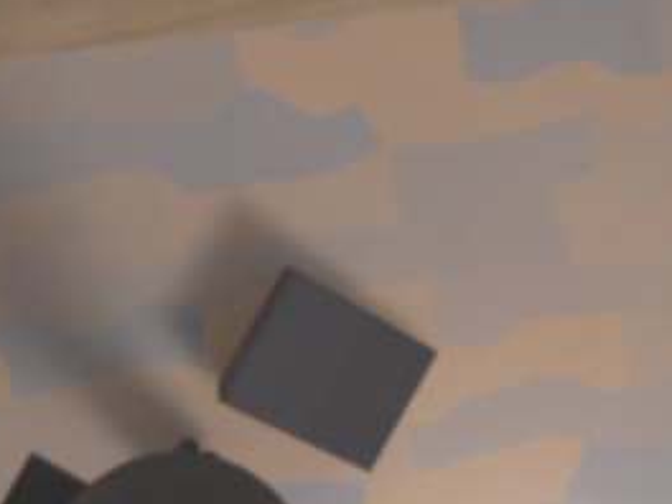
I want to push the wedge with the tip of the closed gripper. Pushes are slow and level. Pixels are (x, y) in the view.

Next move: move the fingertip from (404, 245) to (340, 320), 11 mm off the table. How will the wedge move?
It slides along with almost no turn.
